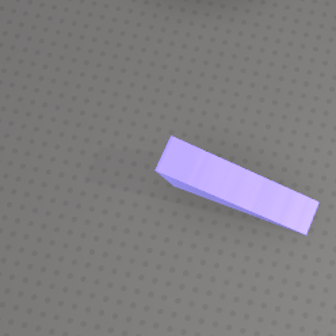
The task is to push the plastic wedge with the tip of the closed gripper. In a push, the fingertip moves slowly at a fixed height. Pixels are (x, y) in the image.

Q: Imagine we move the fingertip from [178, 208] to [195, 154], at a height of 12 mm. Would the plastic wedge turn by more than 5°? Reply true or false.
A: true

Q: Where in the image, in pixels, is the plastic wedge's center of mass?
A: [223, 182]
